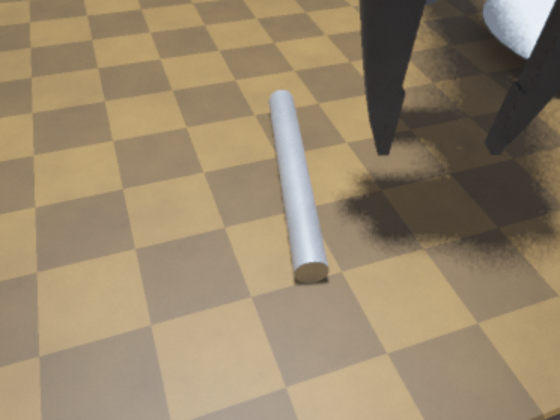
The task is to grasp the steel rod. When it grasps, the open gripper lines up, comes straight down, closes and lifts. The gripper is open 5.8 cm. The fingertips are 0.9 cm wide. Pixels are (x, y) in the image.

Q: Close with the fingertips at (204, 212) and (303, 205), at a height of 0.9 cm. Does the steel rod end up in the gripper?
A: No.
